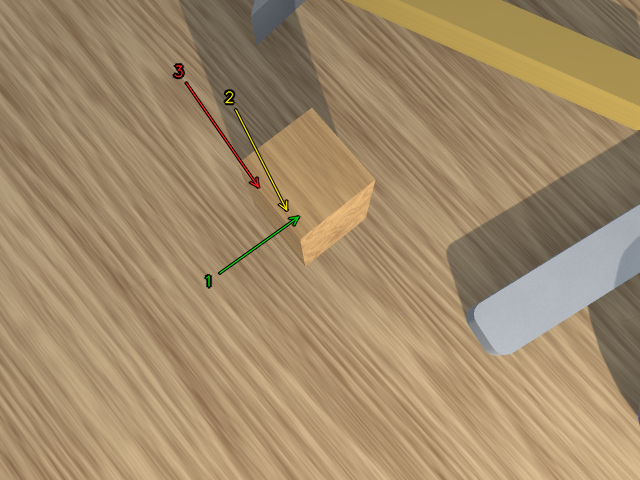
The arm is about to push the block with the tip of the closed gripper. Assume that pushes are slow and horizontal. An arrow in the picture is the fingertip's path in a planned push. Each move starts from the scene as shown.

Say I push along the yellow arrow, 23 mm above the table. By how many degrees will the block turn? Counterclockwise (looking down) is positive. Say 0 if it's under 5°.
63

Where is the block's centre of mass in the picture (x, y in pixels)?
(308, 194)

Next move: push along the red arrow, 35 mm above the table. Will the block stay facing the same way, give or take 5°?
No.
